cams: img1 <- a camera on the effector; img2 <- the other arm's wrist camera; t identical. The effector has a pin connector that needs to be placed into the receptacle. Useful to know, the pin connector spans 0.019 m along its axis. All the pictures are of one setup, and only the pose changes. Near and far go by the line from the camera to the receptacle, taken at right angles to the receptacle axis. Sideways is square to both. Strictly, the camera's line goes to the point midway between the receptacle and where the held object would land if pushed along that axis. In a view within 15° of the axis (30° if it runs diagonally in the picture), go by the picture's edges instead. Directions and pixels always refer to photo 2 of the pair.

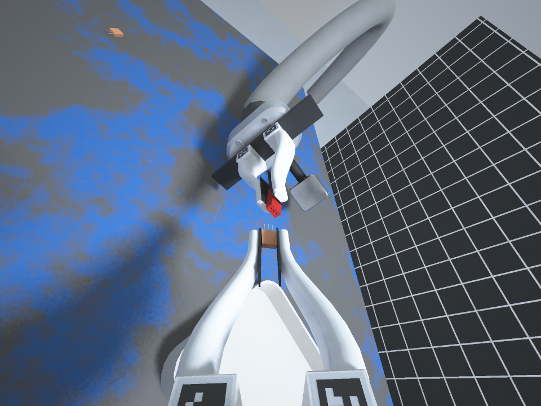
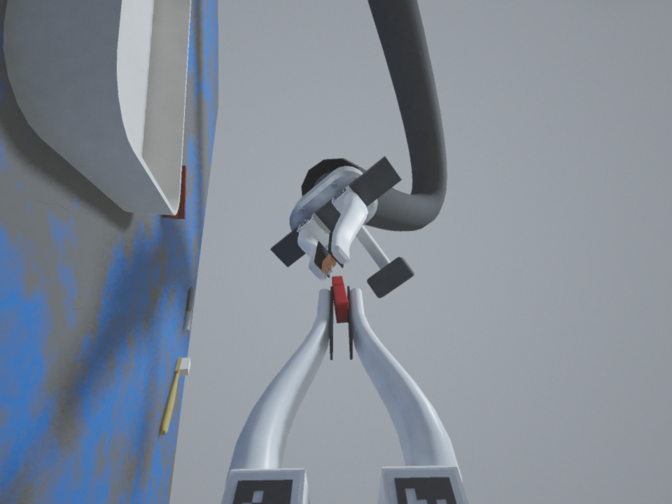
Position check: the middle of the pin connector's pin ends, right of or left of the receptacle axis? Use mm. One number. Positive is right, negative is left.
-3
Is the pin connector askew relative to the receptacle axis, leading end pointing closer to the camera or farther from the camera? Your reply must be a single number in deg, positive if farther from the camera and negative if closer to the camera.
2
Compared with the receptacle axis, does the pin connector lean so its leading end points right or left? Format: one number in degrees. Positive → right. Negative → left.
-5
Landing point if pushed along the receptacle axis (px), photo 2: (330, 285)

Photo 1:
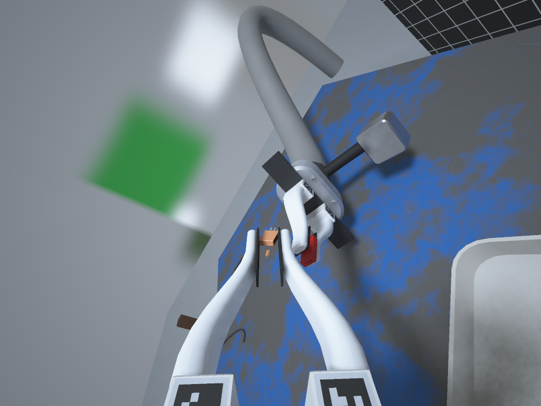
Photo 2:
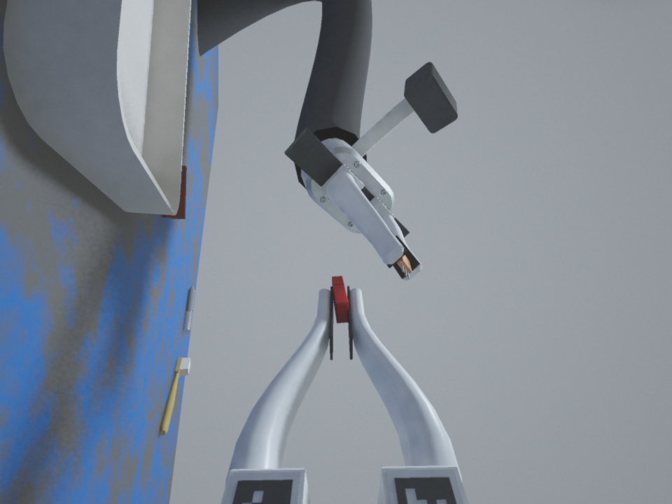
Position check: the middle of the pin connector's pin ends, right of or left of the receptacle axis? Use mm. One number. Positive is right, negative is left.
33
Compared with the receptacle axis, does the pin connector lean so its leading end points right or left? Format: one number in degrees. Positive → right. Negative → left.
-12
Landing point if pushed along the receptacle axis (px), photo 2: (406, 276)

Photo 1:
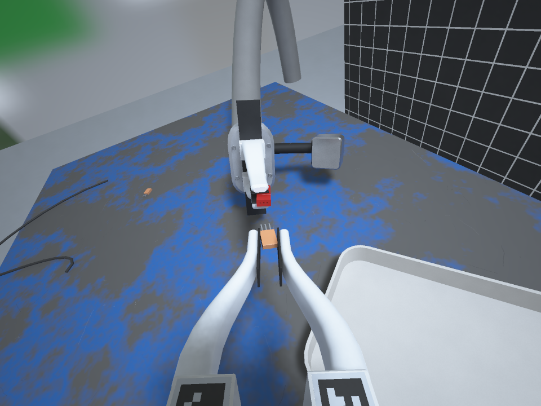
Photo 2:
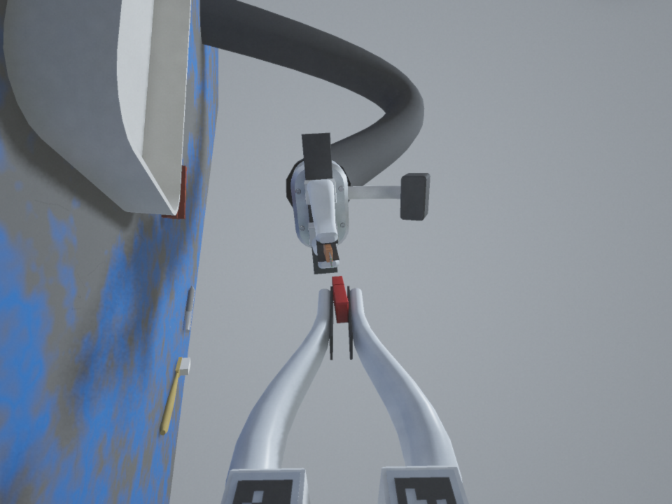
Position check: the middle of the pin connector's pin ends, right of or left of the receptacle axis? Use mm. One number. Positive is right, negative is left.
-1
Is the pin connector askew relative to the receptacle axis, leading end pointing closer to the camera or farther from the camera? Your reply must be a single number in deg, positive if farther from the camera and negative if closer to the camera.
9
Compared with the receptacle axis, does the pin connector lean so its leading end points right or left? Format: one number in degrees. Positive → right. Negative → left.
4
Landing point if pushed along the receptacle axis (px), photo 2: (335, 284)

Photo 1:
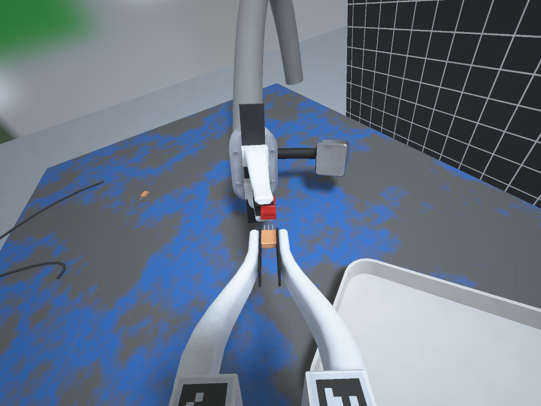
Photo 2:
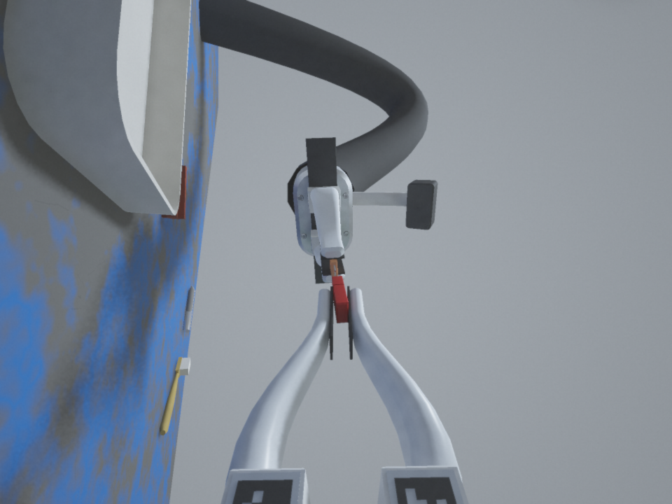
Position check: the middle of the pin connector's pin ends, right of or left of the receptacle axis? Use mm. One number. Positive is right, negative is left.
0
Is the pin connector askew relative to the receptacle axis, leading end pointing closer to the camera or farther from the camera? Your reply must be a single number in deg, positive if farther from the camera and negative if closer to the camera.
0
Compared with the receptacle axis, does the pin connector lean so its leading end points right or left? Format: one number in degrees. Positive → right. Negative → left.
0
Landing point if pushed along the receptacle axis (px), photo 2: (337, 285)

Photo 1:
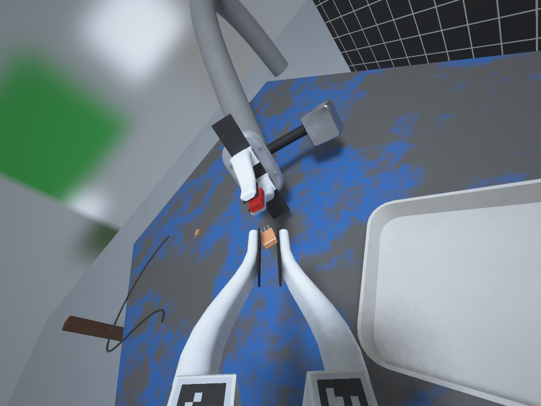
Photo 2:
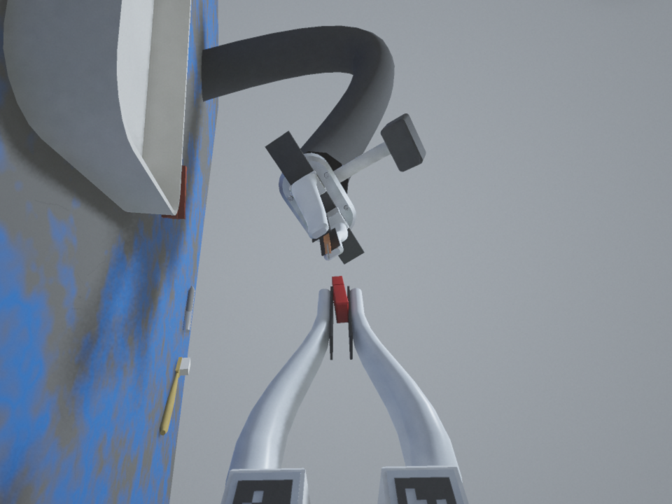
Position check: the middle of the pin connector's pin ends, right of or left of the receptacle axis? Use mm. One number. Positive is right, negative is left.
-2
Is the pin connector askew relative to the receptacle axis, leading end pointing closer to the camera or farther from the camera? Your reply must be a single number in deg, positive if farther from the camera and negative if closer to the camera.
13
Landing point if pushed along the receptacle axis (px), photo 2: (331, 276)

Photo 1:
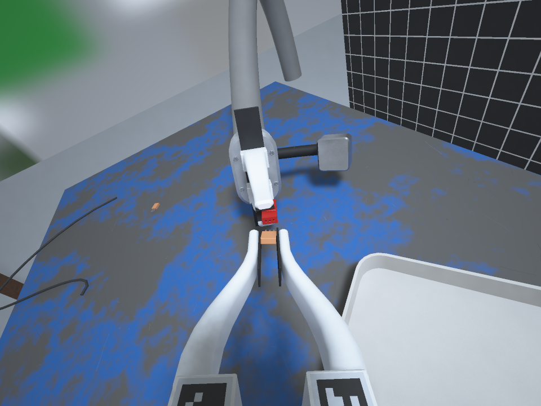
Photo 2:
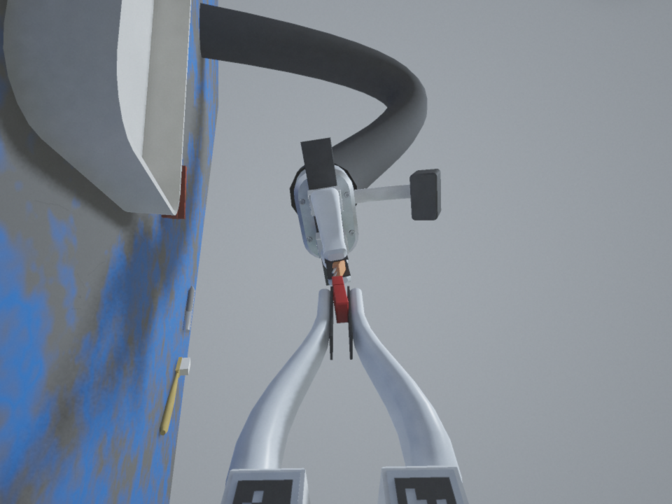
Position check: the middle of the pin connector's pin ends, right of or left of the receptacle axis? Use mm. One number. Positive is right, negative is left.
-1
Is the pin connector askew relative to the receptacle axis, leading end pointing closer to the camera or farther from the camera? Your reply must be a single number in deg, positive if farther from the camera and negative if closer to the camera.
-4
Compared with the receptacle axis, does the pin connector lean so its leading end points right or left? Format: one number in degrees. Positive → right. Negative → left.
-19
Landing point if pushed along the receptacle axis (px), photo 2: (334, 285)
